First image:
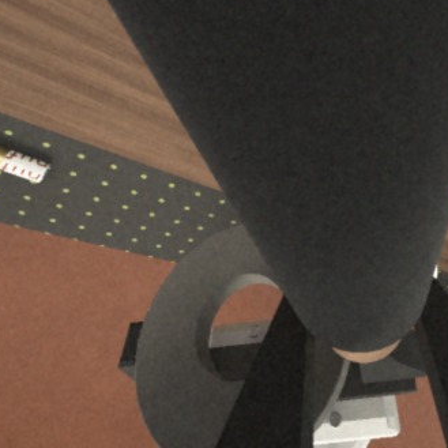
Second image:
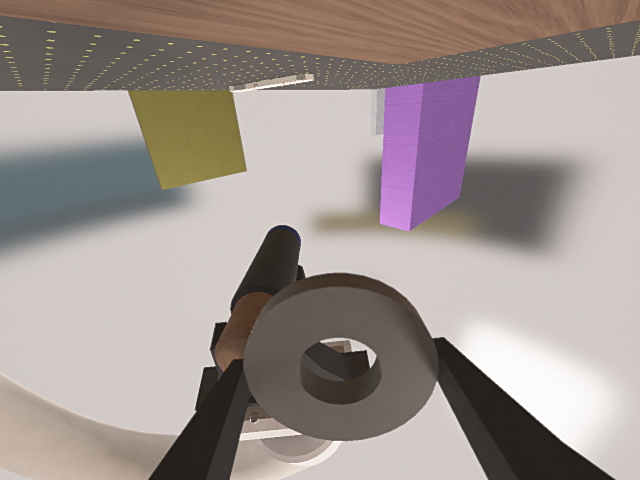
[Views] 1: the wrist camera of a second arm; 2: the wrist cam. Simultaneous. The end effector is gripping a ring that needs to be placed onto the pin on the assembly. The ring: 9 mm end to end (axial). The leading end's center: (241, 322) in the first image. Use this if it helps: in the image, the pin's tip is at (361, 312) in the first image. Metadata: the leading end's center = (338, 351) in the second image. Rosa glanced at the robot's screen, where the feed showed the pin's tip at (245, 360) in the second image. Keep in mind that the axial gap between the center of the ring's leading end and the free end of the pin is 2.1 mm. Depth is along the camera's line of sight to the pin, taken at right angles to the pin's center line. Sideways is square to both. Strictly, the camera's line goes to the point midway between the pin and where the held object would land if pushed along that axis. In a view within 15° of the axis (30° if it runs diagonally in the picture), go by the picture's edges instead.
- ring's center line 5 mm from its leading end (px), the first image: (247, 327)
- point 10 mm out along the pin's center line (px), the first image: (363, 322)
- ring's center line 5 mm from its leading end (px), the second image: (338, 362)
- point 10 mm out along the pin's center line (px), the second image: (237, 384)
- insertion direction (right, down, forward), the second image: [-0.02, -0.33, 0.94]
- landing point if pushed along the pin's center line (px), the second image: (337, 346)
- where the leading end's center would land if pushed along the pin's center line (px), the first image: (239, 320)
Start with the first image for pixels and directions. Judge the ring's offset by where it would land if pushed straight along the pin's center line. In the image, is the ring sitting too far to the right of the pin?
No
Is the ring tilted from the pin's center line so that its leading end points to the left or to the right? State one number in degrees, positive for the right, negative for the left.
-4
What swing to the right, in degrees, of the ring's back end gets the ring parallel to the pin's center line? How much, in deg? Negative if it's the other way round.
-4
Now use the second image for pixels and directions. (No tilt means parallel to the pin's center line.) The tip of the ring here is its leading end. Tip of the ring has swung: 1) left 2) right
2
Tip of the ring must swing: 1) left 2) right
1
